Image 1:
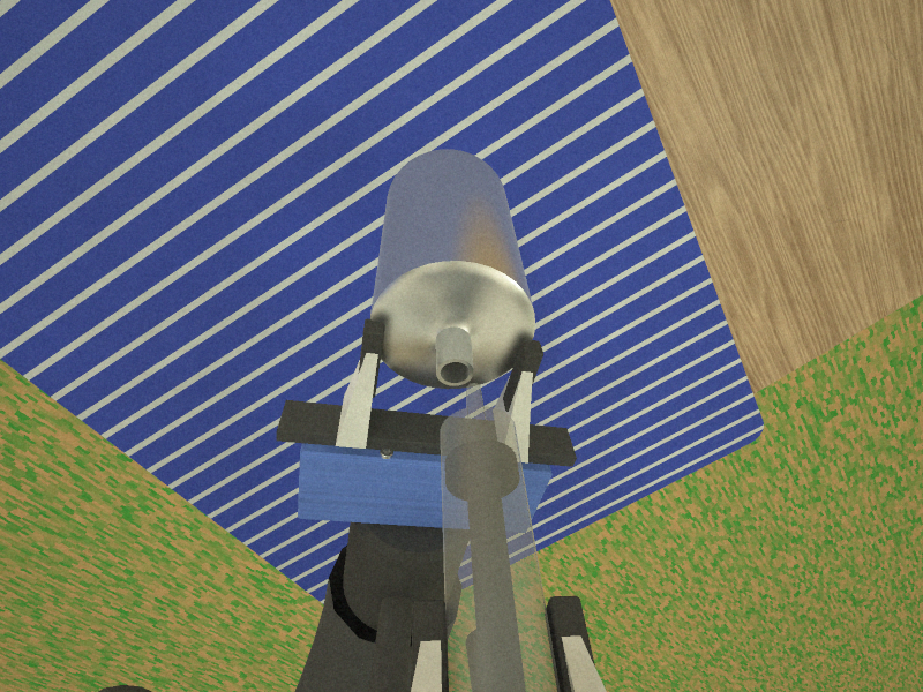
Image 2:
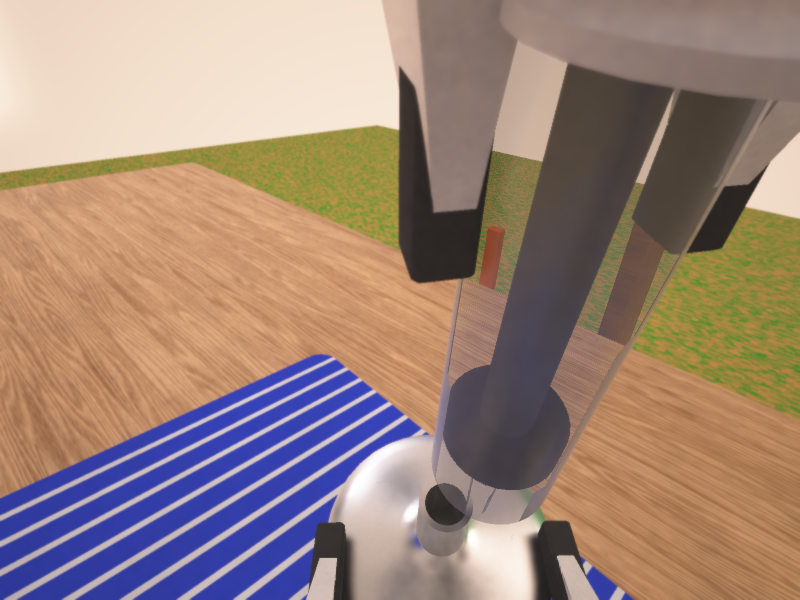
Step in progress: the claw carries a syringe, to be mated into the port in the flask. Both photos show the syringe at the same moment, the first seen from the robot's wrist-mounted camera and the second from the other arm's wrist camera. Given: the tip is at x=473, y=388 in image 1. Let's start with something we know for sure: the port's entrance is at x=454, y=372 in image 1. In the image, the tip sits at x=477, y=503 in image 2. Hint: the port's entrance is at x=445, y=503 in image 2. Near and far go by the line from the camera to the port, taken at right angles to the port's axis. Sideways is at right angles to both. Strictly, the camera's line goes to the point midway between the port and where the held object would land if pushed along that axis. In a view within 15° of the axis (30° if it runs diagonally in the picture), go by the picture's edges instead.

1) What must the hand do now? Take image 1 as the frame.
Move the syringe 5 mm to the left and 3 mm toward the viewer. Then guide it straight in.
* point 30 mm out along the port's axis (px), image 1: x=458, y=451
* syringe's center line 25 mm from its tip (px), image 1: x=479, y=453
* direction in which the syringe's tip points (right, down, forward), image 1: [-0.05, -0.66, 0.75]
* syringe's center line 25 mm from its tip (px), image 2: x=497, y=441
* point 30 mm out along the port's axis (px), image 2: x=460, y=431
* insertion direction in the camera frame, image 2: [-0.02, 0.72, 0.69]
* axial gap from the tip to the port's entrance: 4 mm
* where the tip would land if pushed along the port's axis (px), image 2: x=474, y=510
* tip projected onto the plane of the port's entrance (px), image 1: x=472, y=378
